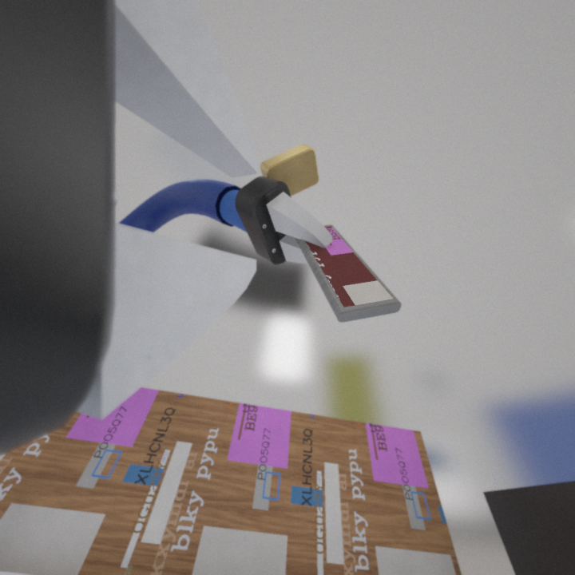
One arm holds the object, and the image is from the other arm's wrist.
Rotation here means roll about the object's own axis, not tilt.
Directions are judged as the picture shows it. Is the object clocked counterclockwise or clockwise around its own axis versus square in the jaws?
clockwise

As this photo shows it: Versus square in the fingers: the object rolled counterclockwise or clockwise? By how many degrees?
15.5 deg clockwise

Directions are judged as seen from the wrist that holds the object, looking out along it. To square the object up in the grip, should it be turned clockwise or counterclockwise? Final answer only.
clockwise

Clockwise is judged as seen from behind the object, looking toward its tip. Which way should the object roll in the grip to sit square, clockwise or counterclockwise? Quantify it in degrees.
15.5 deg clockwise
